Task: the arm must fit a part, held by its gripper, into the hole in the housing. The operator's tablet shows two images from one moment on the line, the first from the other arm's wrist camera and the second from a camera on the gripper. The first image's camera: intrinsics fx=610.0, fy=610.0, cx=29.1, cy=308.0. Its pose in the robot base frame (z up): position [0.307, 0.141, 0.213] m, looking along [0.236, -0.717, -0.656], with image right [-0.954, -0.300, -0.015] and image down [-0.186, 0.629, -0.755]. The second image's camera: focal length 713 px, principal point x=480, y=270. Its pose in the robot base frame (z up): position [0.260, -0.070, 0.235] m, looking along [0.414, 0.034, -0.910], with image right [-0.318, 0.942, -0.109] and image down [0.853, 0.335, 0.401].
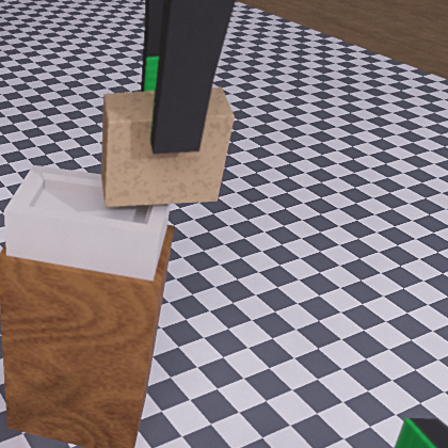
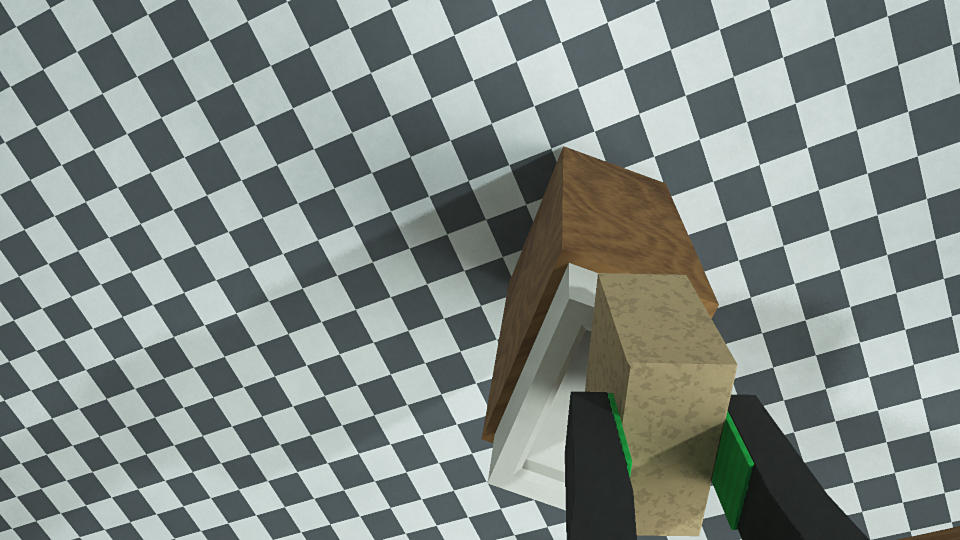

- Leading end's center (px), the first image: x=157, y=189
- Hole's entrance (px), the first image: x=91, y=196
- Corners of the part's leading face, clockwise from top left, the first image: x=102, y=177, x=205, y=172, x=215, y=201, x=106, y=206
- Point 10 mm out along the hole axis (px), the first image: x=92, y=169
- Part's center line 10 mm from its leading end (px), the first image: x=160, y=162
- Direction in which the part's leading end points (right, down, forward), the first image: [0.06, 0.68, 0.74]
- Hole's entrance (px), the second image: x=595, y=421
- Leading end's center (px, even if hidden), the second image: x=630, y=352
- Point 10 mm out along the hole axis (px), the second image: x=597, y=451
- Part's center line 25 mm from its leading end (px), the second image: x=660, y=438
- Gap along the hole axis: 5.2 mm
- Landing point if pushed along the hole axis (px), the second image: x=628, y=339
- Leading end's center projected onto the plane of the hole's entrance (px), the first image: x=155, y=203
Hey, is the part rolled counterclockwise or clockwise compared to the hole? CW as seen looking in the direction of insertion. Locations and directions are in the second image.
Counterclockwise
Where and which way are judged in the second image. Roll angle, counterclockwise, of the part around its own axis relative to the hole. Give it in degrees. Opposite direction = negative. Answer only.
17
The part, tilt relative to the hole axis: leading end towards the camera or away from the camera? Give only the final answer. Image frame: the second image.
Towards
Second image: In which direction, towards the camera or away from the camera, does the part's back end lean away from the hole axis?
Away
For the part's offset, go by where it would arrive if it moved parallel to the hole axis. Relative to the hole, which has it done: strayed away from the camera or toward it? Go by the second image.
toward
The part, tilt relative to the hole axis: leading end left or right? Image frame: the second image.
Left
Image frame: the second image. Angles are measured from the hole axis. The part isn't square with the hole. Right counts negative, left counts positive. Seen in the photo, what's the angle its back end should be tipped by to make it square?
6°
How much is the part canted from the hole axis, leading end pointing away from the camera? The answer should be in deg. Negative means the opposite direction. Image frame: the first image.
7
